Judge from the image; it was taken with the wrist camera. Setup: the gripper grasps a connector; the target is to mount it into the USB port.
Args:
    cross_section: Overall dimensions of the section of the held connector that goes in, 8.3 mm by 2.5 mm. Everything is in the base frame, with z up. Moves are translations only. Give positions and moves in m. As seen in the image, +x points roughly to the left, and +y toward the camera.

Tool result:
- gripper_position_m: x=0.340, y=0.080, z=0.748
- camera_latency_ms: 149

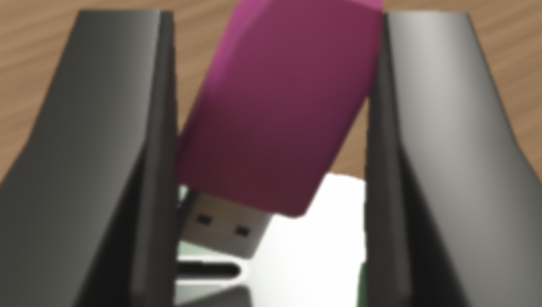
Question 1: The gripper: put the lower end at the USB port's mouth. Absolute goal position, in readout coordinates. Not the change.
x=0.341, y=0.080, z=0.745
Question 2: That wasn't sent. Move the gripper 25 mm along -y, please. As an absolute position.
x=0.340, y=0.055, z=0.748
